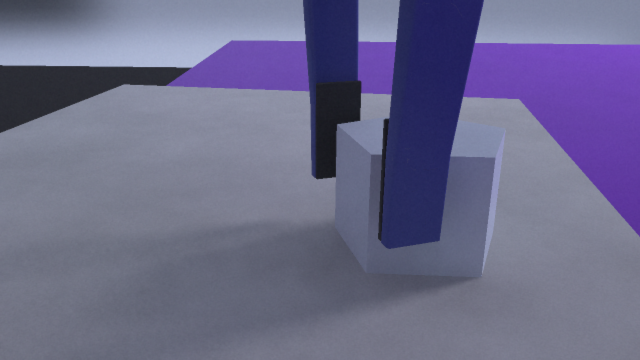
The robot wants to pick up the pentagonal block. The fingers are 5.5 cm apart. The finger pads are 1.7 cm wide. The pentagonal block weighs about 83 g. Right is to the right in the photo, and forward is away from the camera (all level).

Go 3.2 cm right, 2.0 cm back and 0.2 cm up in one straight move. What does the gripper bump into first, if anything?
The pentagonal block
